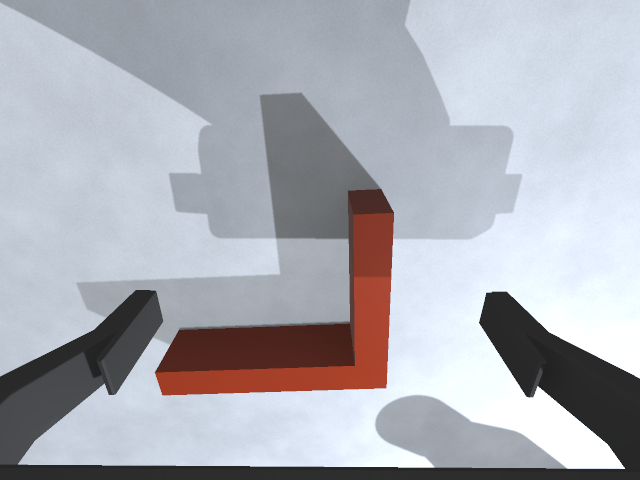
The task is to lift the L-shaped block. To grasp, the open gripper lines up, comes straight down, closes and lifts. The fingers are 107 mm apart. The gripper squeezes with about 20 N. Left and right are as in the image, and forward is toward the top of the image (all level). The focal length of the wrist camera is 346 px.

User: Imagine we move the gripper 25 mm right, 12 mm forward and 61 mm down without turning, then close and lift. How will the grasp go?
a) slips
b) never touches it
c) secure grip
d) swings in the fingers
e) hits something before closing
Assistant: c

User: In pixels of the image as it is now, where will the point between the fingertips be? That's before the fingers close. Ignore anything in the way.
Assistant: (374, 210)

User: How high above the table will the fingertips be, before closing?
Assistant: 14 mm

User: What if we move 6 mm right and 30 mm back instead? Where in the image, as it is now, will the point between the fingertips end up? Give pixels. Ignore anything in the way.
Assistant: (337, 373)

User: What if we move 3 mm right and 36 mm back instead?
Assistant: (329, 386)
